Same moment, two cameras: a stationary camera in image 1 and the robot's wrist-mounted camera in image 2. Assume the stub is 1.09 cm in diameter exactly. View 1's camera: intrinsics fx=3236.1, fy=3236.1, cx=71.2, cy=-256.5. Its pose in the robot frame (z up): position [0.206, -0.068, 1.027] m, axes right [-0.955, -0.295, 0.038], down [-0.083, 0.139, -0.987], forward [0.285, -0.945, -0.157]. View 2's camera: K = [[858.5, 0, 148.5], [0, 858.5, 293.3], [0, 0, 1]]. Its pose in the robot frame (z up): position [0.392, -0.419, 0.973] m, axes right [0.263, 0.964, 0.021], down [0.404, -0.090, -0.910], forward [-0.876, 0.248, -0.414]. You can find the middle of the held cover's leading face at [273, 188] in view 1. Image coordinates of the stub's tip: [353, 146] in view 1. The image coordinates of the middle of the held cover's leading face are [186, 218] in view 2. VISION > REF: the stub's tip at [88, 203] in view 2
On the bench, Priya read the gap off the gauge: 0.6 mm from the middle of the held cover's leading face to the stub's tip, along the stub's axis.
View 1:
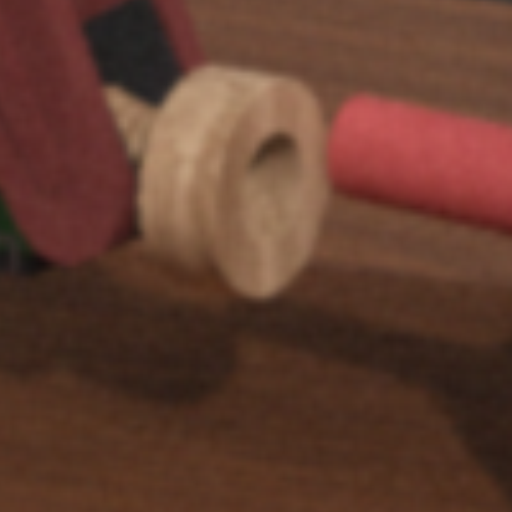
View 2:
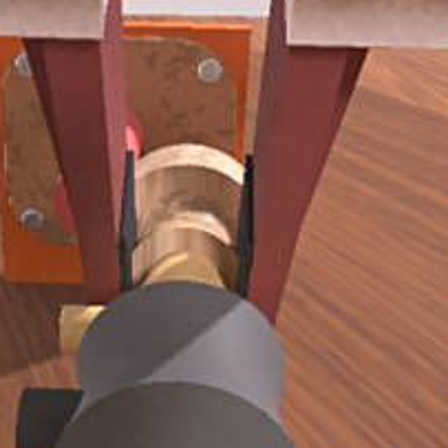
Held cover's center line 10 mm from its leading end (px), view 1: [191, 173]
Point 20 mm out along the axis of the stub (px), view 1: [195, 110]
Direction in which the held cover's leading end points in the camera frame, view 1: [0.81, 0.08, -0.58]
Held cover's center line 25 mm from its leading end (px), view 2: [183, 294]
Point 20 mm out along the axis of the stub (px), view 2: [69, 252]
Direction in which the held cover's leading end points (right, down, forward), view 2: [0.05, -0.45, 0.89]
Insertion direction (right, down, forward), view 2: [0.06, -0.41, 0.91]
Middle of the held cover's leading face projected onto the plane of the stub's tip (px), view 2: [186, 216]
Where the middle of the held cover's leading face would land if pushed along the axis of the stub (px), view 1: [278, 190]
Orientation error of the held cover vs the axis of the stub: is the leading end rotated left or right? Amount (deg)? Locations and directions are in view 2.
1° left
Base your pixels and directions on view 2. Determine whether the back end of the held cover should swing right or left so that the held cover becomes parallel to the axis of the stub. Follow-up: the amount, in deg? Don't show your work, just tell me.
1° left
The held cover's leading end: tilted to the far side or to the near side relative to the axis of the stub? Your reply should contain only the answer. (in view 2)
Near side
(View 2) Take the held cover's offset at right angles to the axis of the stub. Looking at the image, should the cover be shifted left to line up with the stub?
Yes
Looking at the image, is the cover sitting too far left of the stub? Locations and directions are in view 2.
No
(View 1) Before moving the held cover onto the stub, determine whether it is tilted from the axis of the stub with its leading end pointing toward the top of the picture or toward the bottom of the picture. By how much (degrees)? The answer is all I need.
3° up
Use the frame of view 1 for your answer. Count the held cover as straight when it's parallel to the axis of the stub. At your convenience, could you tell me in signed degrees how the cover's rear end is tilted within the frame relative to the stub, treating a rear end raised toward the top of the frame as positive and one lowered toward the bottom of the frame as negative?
-3°
